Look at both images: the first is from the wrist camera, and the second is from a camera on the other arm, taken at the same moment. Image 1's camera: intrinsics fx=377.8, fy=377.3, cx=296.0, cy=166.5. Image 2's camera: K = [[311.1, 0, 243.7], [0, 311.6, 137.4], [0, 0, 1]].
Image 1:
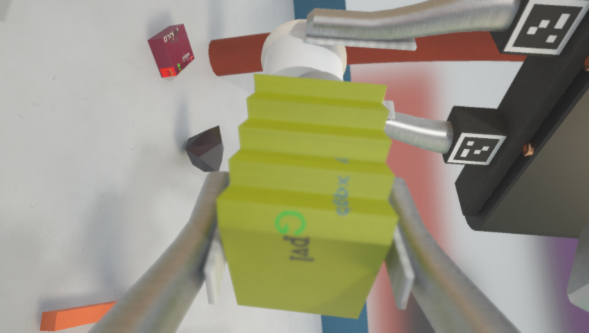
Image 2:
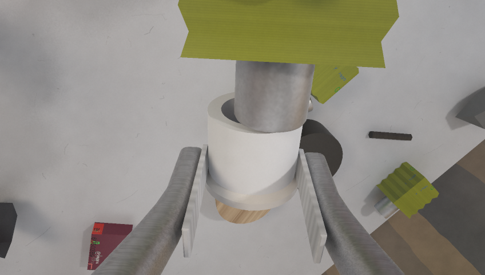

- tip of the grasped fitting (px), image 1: (318, 95)
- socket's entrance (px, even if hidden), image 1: (300, 102)
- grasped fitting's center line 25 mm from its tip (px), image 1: (312, 159)
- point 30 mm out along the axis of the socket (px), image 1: (295, 181)
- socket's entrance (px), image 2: (255, 109)
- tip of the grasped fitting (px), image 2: (269, 116)
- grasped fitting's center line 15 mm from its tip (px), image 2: (275, 55)
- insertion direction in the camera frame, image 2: [-0.04, 0.86, 0.51]
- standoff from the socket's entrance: 0.6 mm
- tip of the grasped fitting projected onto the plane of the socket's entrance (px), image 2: (269, 119)
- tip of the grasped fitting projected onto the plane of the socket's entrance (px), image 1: (318, 94)

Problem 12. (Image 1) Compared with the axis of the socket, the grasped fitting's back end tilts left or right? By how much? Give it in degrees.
3° left

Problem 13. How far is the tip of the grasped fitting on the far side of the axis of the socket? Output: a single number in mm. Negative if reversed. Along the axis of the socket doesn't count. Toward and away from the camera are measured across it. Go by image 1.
-3.3

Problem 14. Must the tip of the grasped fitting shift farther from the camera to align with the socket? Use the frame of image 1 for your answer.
yes

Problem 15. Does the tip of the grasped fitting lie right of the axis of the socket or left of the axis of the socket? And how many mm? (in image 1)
5.1 mm right

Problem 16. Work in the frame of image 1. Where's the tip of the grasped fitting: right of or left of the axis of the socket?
right

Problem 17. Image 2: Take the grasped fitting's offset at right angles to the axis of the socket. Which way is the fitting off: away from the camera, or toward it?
toward

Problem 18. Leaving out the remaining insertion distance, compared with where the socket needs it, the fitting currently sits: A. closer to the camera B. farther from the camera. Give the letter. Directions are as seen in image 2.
A
